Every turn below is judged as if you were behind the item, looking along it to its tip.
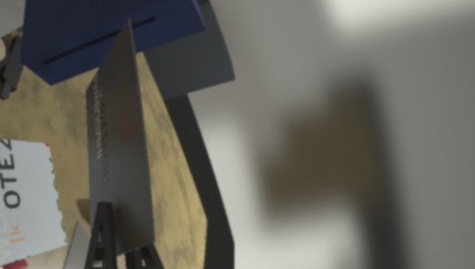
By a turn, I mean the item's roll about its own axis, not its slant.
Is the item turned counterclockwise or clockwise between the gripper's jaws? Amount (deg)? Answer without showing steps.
15° clockwise
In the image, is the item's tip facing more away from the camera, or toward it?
Away
